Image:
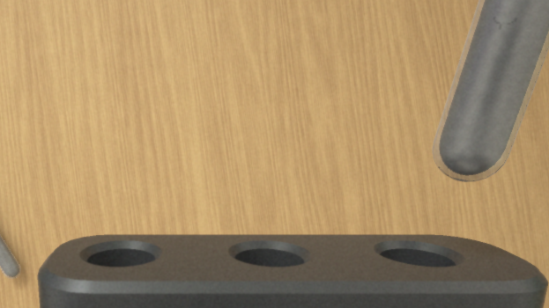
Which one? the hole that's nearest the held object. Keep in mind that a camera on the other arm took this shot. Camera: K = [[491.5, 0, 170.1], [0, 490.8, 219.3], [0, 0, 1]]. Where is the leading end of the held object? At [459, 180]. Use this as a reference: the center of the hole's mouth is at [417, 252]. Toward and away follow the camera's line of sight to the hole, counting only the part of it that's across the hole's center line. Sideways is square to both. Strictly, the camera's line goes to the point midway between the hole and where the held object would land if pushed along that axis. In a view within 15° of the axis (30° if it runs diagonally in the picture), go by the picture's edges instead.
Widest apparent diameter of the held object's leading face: 34 px
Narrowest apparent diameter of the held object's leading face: 3 px
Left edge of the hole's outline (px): [380, 247]
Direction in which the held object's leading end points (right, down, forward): [-0.16, 0.94, 0.30]
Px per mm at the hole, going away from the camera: 2.1
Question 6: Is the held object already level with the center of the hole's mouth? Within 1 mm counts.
No
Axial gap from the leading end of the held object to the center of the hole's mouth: 11.2 mm
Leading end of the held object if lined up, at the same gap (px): [428, 173]
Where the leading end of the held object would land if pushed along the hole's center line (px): [446, 264]
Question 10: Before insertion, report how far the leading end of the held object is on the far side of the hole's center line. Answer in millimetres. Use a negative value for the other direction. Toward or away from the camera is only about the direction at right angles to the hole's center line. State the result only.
-3.5
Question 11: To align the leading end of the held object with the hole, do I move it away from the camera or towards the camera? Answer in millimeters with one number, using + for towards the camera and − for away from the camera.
-3.5
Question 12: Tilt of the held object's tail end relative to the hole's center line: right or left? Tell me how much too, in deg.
Right, 9°
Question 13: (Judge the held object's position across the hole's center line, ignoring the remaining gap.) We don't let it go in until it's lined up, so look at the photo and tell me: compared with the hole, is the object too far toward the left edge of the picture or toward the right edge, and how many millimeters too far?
Toward the right edge, 3.6 mm
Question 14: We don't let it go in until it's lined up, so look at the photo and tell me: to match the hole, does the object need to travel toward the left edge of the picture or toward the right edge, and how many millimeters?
Toward the left edge, 3.6 mm
